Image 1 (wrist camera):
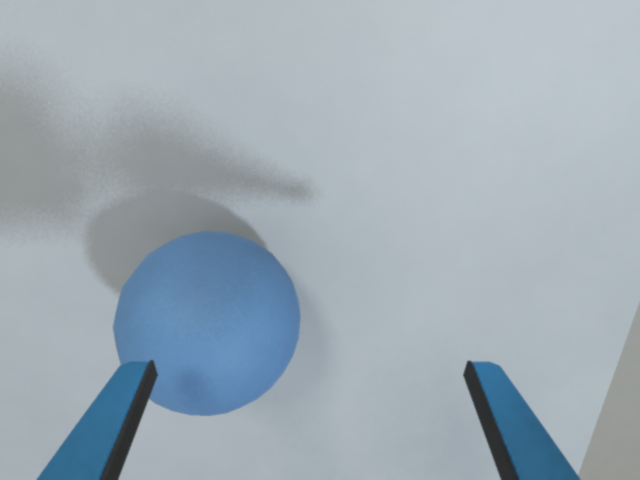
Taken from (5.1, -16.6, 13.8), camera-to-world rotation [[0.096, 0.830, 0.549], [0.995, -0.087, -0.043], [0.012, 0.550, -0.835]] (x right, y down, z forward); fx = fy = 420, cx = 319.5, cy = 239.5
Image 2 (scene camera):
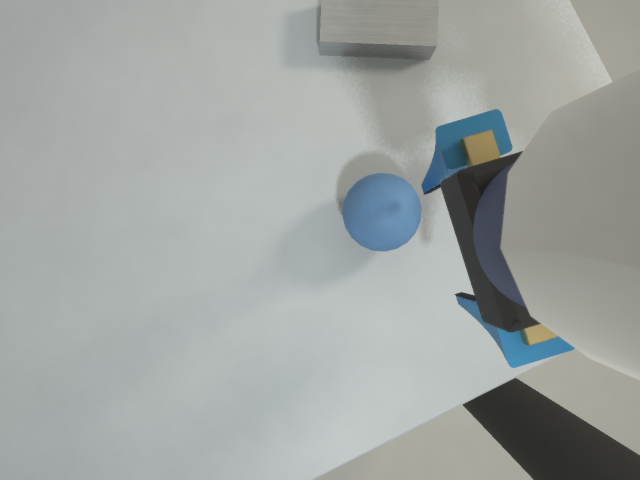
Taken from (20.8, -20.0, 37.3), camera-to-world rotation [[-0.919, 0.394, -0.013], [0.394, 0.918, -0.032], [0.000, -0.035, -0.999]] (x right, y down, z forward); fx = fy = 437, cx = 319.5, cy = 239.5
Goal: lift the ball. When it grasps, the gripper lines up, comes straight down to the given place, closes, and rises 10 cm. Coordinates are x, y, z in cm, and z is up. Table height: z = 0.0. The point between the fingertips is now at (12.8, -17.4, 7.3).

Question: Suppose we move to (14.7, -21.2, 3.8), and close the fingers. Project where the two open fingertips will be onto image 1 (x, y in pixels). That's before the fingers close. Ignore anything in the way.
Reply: (96, 328) and (313, 328)

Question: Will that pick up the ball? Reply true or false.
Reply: true
